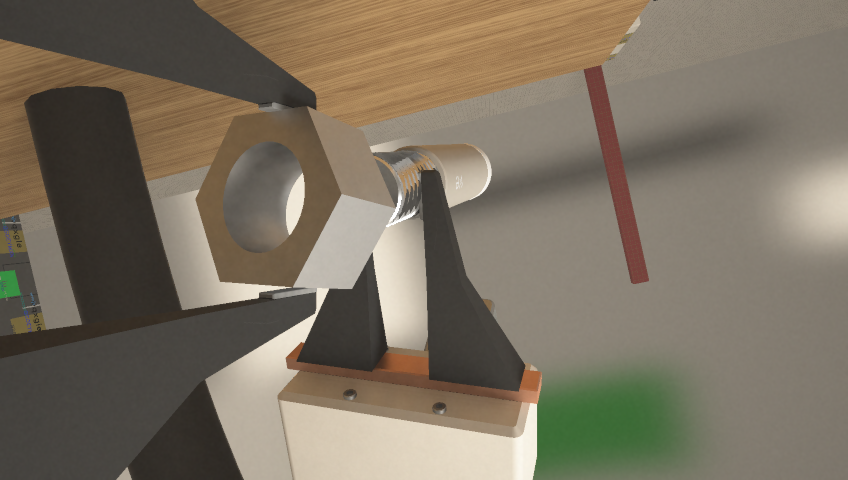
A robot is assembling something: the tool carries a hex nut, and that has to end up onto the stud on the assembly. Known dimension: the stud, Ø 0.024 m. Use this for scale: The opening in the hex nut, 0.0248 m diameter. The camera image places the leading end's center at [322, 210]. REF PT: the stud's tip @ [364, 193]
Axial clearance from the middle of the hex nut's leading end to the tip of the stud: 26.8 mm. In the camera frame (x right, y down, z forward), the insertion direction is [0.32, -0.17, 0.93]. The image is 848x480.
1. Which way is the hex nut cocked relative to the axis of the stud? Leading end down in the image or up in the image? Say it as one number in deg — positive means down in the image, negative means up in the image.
17
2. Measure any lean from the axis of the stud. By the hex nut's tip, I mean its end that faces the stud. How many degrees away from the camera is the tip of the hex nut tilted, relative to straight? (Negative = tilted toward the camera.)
-8°
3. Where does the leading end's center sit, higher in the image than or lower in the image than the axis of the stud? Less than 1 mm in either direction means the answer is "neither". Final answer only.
Lower
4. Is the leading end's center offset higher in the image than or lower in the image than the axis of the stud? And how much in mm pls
Lower, 1.8 mm
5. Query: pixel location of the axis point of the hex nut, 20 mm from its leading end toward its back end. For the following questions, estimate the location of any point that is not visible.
[263, 197]
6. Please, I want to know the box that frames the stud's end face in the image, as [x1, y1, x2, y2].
[331, 156, 398, 229]
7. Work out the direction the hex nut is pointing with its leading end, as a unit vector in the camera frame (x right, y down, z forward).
[0.50, 0.10, 0.86]
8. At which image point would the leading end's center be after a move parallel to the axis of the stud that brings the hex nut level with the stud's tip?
[367, 199]
